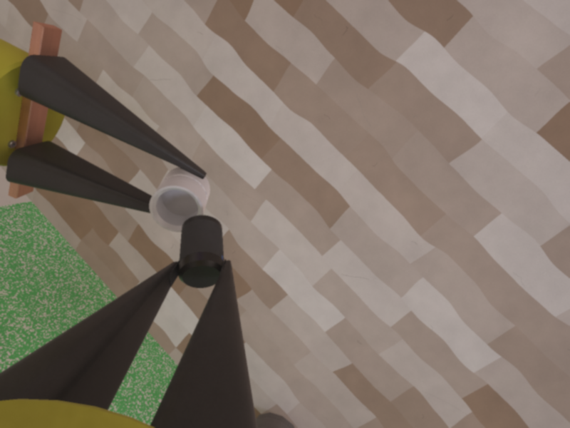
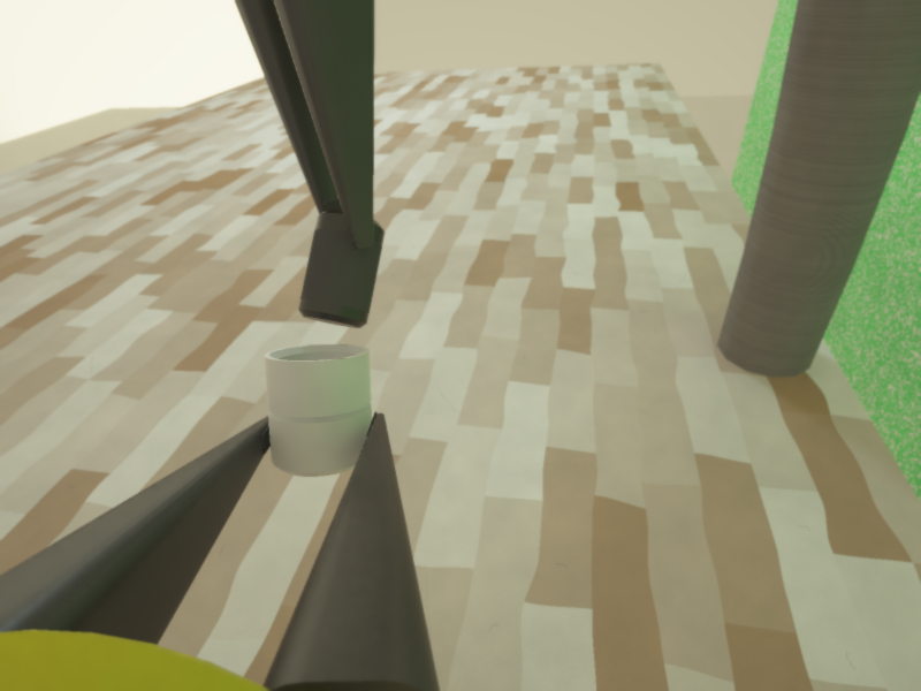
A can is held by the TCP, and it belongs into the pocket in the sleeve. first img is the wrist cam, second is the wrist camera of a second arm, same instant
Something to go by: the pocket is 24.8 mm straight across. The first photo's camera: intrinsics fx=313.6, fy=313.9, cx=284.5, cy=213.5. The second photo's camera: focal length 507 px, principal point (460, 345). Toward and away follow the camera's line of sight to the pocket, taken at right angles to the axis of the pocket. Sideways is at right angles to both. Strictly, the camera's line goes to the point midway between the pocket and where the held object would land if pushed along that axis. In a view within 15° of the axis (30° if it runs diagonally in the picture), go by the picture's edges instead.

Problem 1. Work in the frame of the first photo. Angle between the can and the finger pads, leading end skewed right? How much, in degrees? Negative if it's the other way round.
-9
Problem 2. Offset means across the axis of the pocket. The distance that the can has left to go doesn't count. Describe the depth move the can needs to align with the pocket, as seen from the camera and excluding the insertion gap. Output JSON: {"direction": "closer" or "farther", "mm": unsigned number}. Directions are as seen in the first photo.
{"direction": "closer", "mm": 1}
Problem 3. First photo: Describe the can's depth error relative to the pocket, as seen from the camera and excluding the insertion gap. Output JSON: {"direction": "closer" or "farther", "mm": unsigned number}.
{"direction": "farther", "mm": 1}
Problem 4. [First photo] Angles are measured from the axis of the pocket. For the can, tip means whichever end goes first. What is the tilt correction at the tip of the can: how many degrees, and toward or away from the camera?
12° away from the camera
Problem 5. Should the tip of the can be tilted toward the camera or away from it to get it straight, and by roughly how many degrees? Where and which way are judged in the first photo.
Away from the camera, 12°
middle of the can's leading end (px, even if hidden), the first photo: (202, 226)
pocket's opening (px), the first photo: (176, 209)
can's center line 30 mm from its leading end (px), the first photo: (201, 266)
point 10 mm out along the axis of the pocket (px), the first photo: (172, 217)
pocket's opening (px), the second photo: (318, 352)
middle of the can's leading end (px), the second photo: (332, 322)
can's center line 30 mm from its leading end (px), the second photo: (349, 238)
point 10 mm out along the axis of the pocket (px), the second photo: (316, 320)
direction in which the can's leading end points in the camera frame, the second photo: [-0.18, 0.98, -0.06]
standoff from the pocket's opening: 7 mm
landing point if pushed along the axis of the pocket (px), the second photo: (333, 343)
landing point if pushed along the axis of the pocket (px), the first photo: (203, 221)
